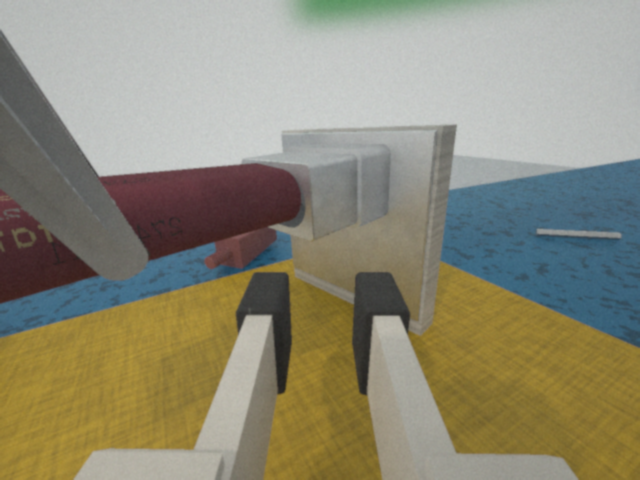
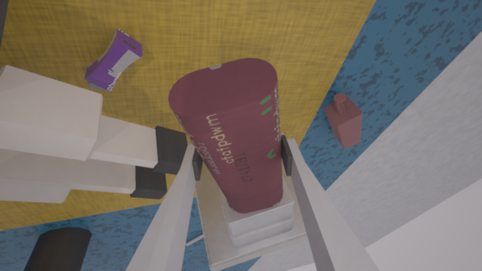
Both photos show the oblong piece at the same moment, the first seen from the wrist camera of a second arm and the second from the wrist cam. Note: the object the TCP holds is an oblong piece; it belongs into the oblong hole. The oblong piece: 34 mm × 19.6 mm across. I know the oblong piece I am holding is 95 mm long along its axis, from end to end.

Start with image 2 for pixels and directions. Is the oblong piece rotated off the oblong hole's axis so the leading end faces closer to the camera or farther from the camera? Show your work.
Leading end at (255, 194)
50 mm back along its center line: (243, 156)
If it were straight, that would be at (250, 148)
The difference has a component of 7.3 px closer to the camera
At about 1.79 px/mm, that's 7.3 / 1.79 = 4.1 mm
Its back end leans asin(4.1 / 50) = 5° that way, so its leading end points farther from the camera
=> Farther

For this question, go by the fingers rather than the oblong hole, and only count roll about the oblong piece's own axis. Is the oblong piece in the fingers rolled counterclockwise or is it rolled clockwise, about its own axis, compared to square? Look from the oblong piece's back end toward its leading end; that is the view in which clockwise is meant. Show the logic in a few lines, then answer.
Across its leading end, its midline runs from (229, 201) to (282, 188)
Square in the fingers, that would run from (229, 197) to (283, 192)
So it's rolled about 9° counterclockwise
=> Counterclockwise

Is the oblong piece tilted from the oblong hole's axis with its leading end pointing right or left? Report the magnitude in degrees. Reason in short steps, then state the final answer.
Leading end at (255, 194)
50 mm back along its center line: (243, 156)
If it were straight, that would be at (250, 148)
The difference has a component of 7.1 px left
At about 2.18 px/mm, that's 7.1 / 2.18 = 3.3 mm
Its back end leans asin(3.3 / 50) = 4° that way, so its leading end points right
=> 4° right

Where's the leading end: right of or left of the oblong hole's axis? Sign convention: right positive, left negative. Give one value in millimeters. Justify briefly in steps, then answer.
Leading end at (255, 194), oblong hole at (254, 192)
Gap along the axis ≈ 1.8 mm
Pushed straight in, it lands at (255, 196)
Its miss has a component of 1.1 px right
Scale that way ≈ 1.59 px/mm
Offset = 1.1 / 1.59 = 0.7 mm
=> 0.7

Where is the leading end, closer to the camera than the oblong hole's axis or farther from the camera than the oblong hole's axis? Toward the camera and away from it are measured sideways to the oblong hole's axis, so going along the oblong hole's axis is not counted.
Closer

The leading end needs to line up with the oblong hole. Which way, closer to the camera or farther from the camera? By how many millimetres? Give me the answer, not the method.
2.6 mm farther

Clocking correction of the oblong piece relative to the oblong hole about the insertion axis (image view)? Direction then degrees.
CCW 6 deg

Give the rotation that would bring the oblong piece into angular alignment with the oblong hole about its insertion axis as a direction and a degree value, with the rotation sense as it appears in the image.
anticlockwise 6 deg
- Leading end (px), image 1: (269, 191)
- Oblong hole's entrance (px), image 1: (274, 197)
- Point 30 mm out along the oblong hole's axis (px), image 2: (251, 167)
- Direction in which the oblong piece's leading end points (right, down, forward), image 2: [0.17, 0.55, 0.82]
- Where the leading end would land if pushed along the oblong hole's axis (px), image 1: (273, 190)
